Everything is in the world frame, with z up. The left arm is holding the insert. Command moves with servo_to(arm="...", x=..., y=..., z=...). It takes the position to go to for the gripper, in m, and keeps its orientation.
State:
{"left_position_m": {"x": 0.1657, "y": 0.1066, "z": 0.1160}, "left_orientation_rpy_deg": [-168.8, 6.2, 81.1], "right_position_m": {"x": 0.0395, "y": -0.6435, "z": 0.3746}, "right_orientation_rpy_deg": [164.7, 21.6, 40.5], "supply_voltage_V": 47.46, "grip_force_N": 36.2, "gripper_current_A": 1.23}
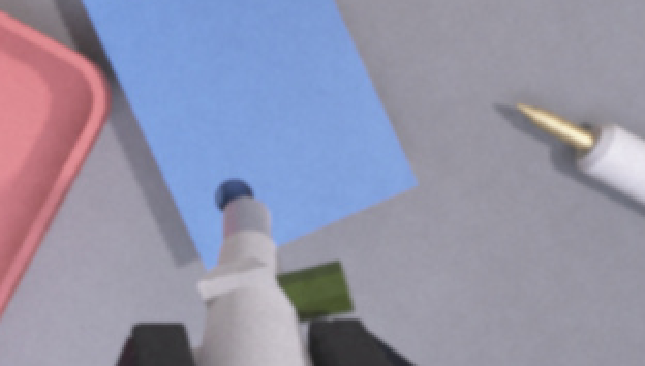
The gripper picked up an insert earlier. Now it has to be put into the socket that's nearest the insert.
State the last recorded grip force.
36.2 N

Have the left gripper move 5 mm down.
servo_to(arm="left", x=0.1657, y=0.1066, z=0.1110)
